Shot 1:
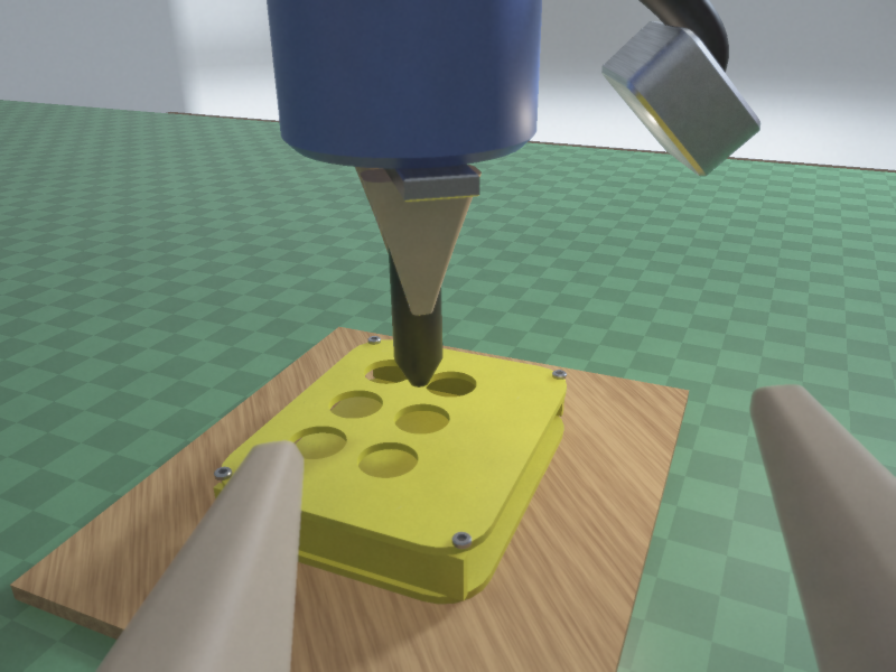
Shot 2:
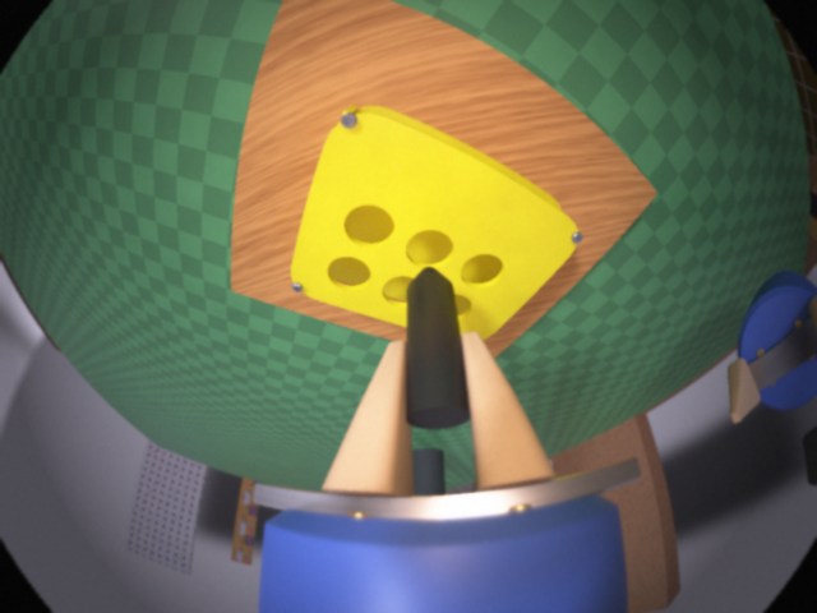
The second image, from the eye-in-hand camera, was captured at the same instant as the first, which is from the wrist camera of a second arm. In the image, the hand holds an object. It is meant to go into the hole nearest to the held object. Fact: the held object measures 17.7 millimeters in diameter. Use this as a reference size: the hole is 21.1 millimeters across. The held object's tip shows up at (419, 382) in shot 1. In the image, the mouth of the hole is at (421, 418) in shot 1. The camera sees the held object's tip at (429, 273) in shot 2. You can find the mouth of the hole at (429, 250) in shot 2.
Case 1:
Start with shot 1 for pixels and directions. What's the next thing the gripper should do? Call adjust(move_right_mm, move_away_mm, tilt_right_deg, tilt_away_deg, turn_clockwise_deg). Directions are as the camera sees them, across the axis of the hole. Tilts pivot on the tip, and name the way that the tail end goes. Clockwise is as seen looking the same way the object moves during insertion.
adjust(0.5, -1.1, 0, 0, 0)
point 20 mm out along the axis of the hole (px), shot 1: (420, 371)
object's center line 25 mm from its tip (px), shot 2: (432, 321)
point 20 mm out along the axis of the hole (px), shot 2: (432, 280)
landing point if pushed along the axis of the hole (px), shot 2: (427, 251)
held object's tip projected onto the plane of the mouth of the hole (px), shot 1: (420, 417)
